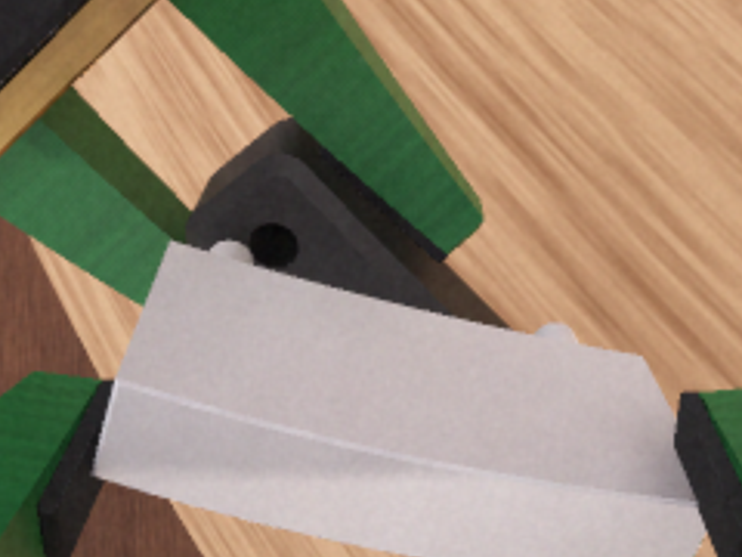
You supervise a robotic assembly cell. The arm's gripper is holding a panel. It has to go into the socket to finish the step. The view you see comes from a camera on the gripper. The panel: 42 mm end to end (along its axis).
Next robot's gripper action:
Swing the panel's tail end 3 degrees to the left, pivoting on its leading end. Turn it 32 degrees clockwise, as seen from its tail end. Shift the panel 0.1 cm to the left and 0.8 cm further from the camera. Then push it straight in.
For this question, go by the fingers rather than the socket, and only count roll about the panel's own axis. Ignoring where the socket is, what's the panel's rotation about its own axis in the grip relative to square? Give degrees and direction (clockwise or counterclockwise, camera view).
16° clockwise
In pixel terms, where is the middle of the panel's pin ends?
[394, 304]
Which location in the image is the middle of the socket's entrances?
[385, 358]
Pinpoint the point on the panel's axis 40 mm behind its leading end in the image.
[413, 500]
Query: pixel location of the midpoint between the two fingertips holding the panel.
[399, 425]
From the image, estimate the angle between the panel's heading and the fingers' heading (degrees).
3 degrees
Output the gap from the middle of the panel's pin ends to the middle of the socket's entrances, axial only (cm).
0.1 cm
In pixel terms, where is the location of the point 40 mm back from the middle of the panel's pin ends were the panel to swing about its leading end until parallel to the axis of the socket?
[387, 502]
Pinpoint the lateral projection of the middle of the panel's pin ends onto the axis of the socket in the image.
[385, 363]
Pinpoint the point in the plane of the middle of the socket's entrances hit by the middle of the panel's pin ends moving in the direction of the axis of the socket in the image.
[394, 299]
